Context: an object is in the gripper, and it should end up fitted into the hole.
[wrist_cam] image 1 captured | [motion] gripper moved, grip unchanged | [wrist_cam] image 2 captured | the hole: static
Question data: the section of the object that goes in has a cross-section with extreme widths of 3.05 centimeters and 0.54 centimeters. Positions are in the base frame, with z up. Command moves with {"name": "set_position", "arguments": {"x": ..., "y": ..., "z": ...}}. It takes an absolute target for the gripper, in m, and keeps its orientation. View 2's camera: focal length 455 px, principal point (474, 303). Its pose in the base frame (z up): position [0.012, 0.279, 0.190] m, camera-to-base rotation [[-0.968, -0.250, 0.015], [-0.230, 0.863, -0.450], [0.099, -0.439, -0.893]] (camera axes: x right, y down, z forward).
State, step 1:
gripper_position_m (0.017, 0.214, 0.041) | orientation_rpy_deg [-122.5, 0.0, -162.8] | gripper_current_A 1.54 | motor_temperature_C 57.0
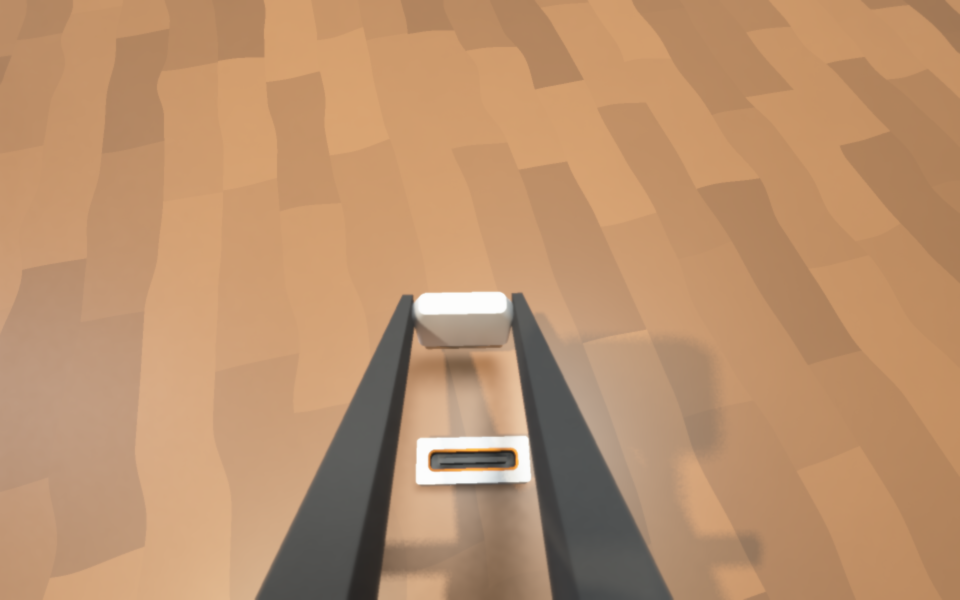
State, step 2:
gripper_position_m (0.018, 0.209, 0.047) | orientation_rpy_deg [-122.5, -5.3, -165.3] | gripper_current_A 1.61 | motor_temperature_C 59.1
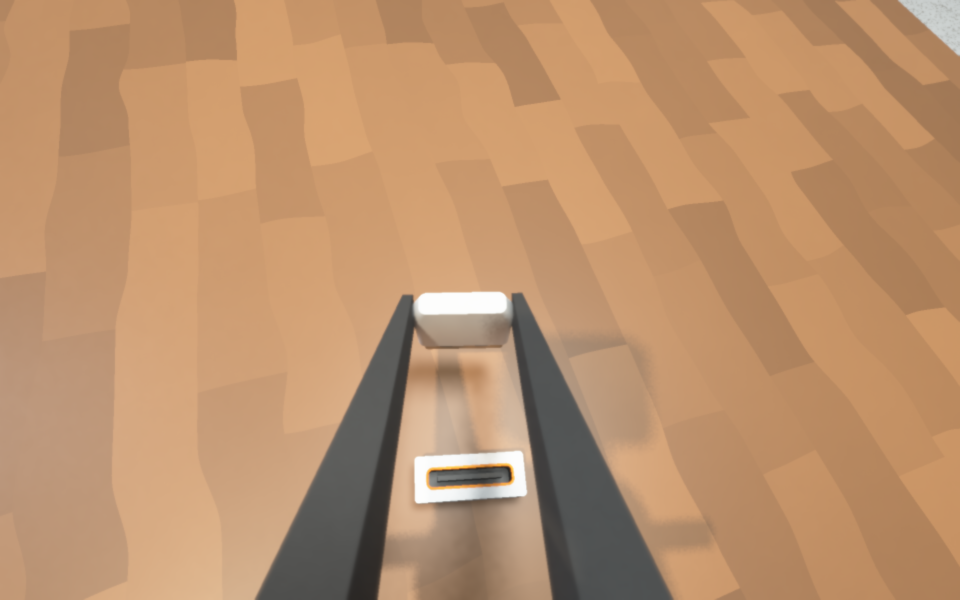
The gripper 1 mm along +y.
{"name": "set_position", "arguments": {"x": 0.018, "y": 0.210, "z": 0.047}}

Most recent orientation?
[-122.5, -5.3, -165.3]

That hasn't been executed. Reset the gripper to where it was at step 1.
{"name": "set_position", "arguments": {"x": 0.017, "y": 0.214, "z": 0.041}}
